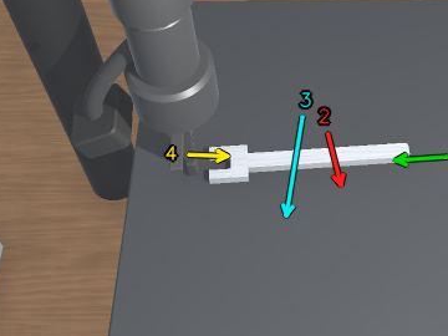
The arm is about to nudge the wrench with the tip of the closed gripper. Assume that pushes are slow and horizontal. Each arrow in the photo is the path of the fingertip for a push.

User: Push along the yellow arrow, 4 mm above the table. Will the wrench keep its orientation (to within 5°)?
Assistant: Yes.
